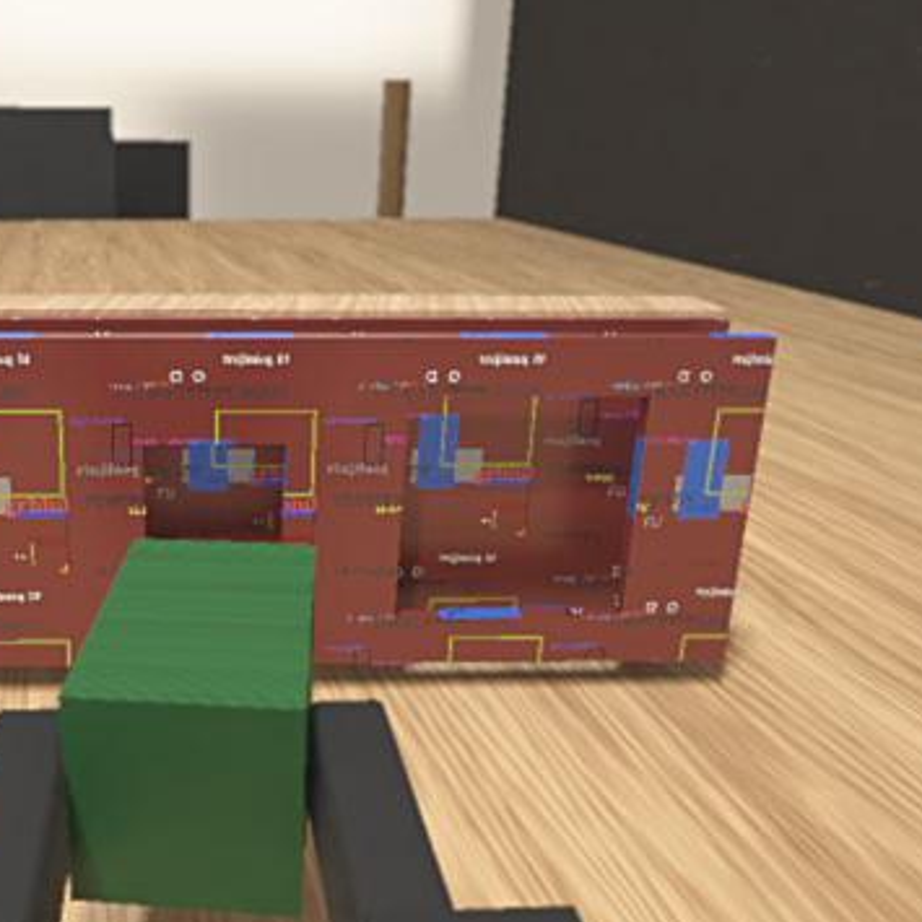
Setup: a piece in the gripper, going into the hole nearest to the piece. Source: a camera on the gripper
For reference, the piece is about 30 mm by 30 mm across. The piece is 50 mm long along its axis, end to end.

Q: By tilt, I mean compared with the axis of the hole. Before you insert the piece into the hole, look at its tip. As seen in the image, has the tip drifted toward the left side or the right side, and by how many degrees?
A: The right side, 8 degrees

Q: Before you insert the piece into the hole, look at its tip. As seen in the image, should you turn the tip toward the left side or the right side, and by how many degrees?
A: The left side, 8 degrees
